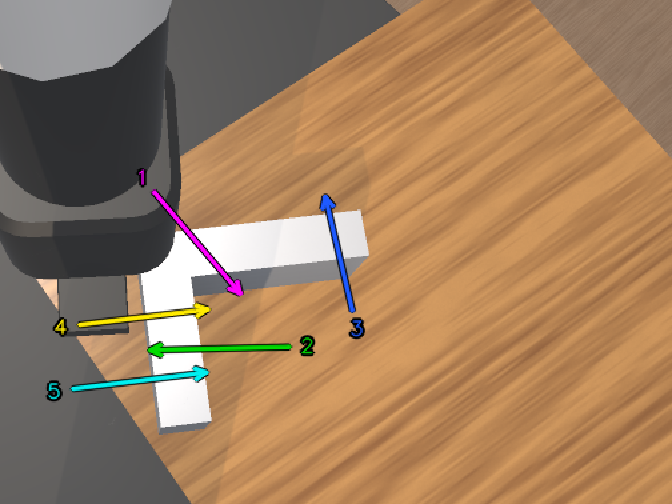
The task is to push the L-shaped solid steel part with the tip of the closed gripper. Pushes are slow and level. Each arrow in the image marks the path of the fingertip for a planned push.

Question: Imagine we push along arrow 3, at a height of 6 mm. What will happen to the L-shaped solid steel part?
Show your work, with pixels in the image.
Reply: The push goes from (352, 310) to (325, 196).
In the image, it goes mostly up.
The center of mass is at (219, 296). Projected to the push's height, it's at (216, 301).
The push's line passes right of the center of mass.
Pushing up, right of the center of mass, turns it counterclockwise.
Answer: It slides, and turns counterclockwise by about 30° (seen from above).
